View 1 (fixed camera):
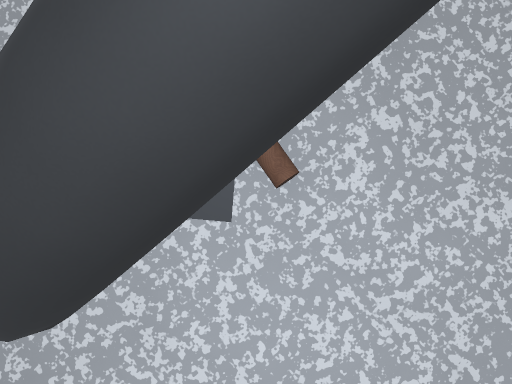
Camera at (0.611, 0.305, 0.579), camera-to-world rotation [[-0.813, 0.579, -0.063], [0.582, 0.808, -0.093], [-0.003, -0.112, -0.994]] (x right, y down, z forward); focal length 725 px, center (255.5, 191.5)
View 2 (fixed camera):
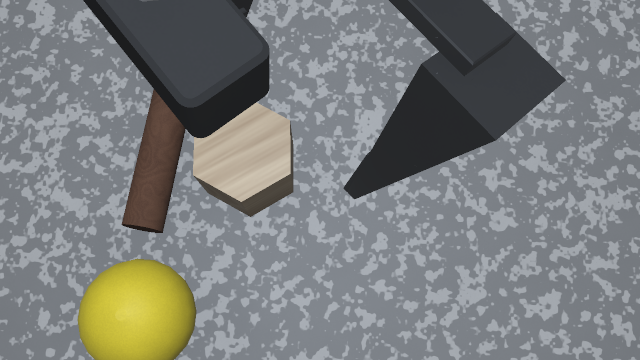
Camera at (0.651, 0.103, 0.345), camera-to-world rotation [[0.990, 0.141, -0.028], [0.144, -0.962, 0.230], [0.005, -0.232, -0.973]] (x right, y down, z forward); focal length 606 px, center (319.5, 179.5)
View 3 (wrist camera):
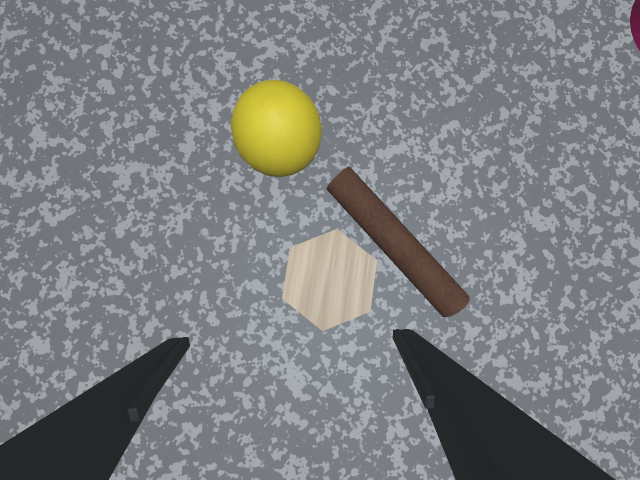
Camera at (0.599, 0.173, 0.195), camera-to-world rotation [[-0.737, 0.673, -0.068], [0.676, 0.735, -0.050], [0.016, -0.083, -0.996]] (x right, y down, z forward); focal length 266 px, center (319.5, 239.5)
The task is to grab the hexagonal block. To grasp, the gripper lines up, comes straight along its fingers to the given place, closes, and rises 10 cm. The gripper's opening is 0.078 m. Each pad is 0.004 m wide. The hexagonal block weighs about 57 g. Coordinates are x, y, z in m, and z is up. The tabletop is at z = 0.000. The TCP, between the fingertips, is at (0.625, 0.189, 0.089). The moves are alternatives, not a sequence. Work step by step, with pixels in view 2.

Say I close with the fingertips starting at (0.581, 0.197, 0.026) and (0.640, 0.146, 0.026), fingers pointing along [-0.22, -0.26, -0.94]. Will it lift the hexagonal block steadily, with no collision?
Open fingertips: (215, 133) and (308, 239)
Their height above the table: 0.026 m
Way in: a finger hits the hexagonal block at (220, 110).
Answer: No.

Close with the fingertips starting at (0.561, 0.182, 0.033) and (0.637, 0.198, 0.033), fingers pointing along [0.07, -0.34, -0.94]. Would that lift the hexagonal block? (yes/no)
Open fingertips: (171, 149) and (317, 142)
Their height above the table: 0.033 m
Way in: clear.
The fingers overlap it by 0.013 m from their tips.
Width at the pads: 0.049 m
Once gripped, the pads press on it head-on.
Weight: about 57 g
Center of mass: (246, 158)
The pads can hold that.
Answer: yes

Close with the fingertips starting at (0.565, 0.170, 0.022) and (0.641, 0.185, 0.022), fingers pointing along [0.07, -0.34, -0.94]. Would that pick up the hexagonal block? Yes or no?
Open fingertips: (179, 177) and (321, 170)
Their height above the table: 0.022 m
Way in: clear.
The fingers overlap it by 0.025 m from their tips.
Width at the pads: 0.049 m
Once gripped, the pads press on it head-on.
Weight: about 57 g
Center of mass: (246, 158)
The pads can hold that.
Answer: Yes
